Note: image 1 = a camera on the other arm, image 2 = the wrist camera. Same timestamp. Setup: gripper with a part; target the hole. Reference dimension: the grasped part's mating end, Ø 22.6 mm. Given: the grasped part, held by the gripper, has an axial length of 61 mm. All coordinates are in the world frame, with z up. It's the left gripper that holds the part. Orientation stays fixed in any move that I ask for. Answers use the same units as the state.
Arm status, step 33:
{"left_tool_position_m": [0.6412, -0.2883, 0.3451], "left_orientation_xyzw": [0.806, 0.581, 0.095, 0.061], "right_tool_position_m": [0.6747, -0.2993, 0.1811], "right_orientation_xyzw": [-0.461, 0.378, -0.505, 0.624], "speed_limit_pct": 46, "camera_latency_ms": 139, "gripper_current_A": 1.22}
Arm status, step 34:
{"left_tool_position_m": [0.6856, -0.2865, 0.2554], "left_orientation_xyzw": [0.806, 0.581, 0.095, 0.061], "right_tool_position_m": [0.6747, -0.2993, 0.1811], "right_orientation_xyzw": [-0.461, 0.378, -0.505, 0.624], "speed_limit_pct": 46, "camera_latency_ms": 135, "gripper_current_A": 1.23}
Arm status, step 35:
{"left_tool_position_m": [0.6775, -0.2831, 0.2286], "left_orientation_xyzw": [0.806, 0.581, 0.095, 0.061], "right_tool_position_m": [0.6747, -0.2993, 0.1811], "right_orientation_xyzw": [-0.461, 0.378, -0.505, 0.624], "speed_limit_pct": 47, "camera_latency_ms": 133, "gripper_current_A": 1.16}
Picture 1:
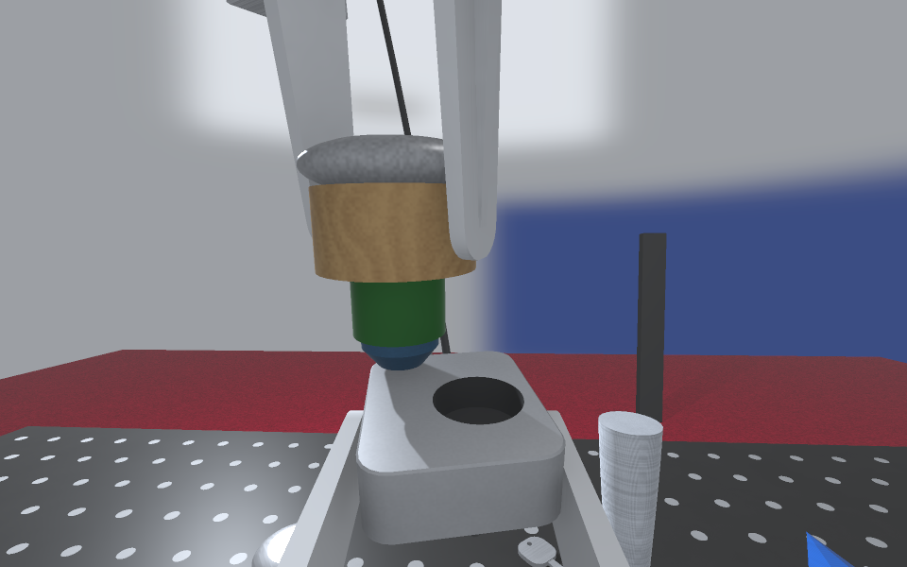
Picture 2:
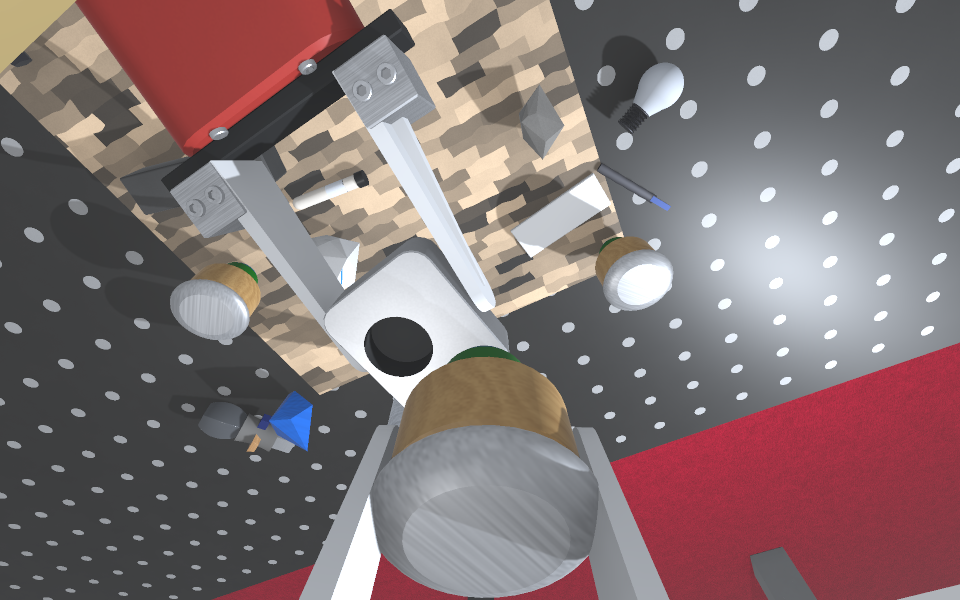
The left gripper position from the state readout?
[0.6775, -0.2831, 0.2286]
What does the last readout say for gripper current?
1.16 A
